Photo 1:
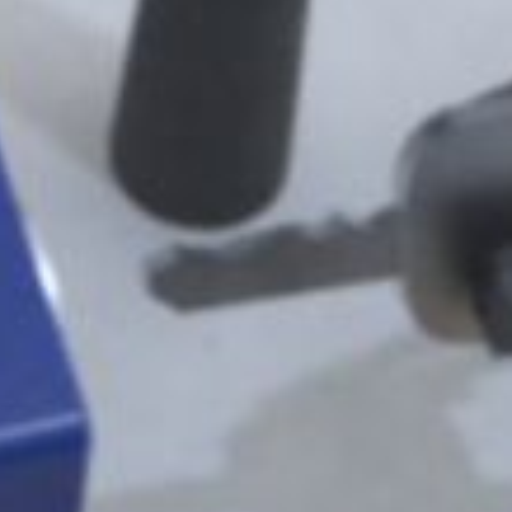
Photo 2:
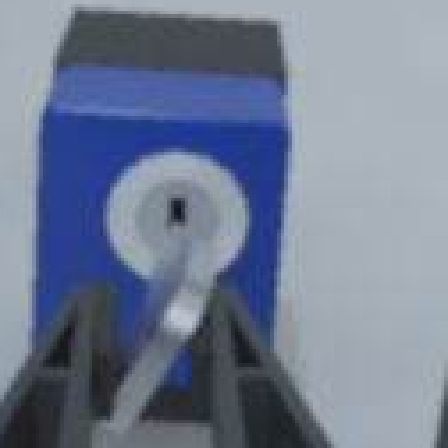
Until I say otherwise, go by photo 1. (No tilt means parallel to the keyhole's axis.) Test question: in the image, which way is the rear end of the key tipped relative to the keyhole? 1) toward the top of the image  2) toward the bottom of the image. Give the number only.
2
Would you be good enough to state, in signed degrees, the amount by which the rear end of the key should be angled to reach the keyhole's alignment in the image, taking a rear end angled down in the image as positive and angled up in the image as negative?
-3°
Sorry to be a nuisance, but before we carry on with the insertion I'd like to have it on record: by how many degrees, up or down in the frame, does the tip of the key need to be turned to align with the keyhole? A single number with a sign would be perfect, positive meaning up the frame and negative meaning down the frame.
-3°
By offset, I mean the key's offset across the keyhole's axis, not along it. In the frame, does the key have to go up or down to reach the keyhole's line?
It has to go down in the frame.
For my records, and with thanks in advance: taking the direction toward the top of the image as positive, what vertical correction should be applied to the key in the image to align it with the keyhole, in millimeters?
-1.1 mm
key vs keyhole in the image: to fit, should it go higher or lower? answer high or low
low
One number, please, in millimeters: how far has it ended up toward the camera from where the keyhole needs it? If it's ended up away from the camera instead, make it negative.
+1.5 mm
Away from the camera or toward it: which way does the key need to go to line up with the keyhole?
away
